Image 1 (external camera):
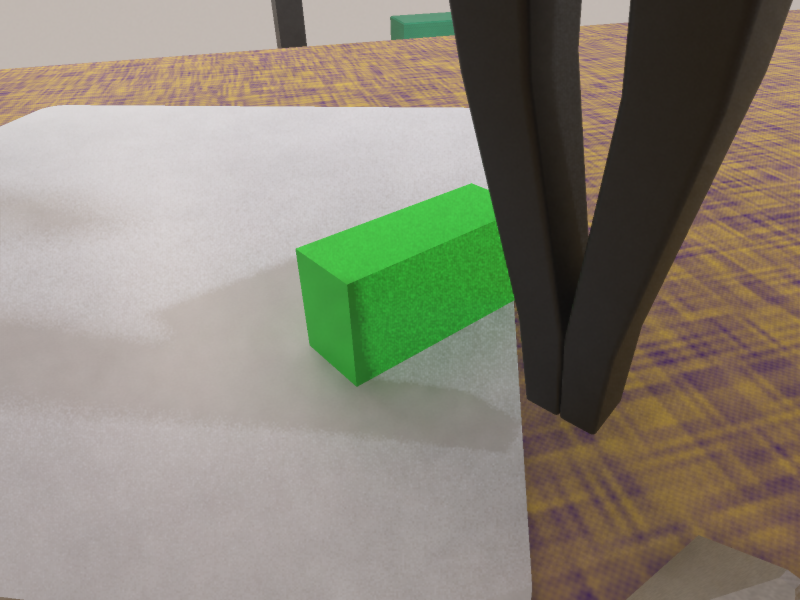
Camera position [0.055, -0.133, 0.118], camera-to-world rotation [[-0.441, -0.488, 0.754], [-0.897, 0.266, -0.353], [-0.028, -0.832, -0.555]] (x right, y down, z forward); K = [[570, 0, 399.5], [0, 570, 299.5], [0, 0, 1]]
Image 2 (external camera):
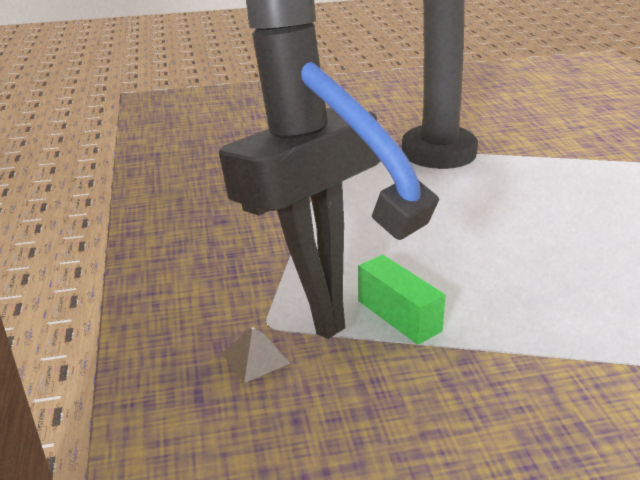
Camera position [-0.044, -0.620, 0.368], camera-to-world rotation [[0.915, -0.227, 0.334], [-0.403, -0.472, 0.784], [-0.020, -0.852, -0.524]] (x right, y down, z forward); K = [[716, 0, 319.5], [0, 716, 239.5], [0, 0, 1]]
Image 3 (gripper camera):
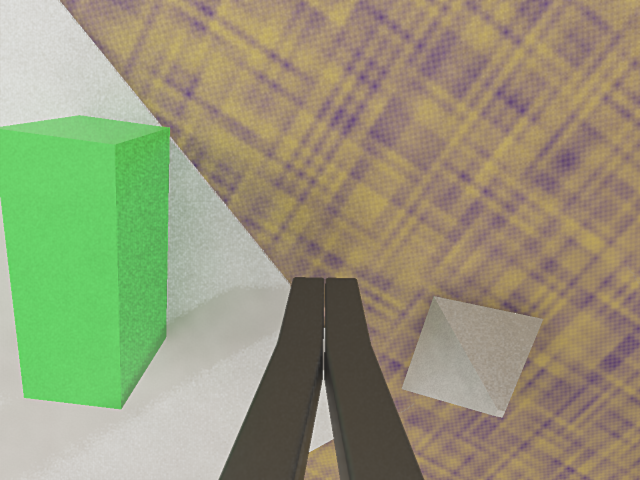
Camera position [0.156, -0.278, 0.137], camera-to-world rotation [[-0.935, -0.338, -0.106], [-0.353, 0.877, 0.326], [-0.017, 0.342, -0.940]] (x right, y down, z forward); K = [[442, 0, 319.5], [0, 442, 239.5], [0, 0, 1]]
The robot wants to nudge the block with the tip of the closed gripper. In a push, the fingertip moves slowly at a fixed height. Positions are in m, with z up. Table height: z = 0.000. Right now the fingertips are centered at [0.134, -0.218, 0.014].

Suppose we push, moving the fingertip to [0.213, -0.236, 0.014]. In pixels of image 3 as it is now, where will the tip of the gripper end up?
[83, 150]

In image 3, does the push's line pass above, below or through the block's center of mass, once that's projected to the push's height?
Above it

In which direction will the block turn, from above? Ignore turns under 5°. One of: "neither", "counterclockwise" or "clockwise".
counterclockwise
